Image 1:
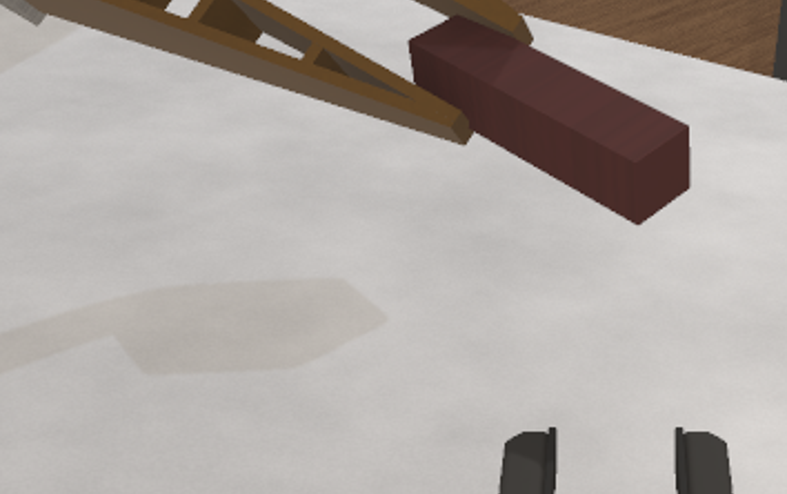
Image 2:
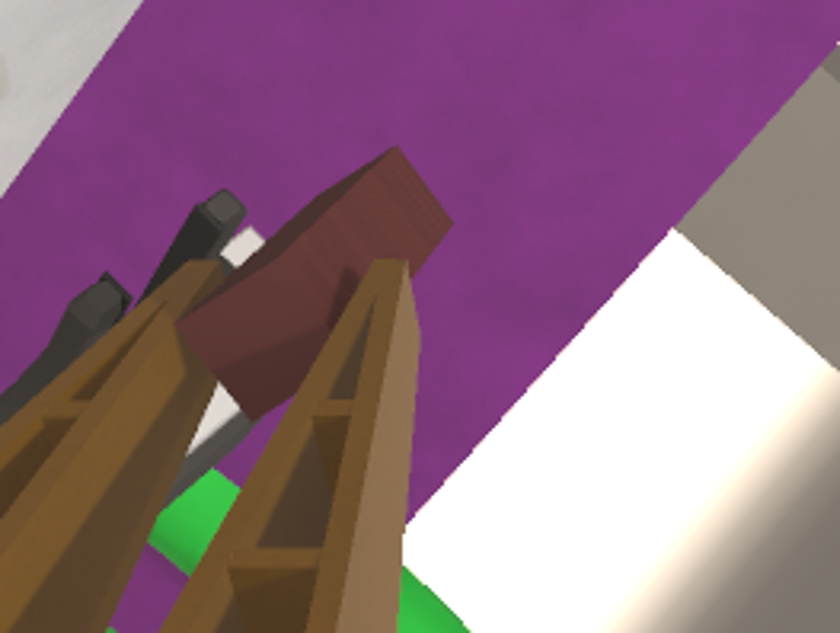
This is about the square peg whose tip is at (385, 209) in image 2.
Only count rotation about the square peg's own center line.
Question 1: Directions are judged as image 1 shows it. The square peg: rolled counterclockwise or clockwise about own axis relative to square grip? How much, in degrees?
31.7° clockwise
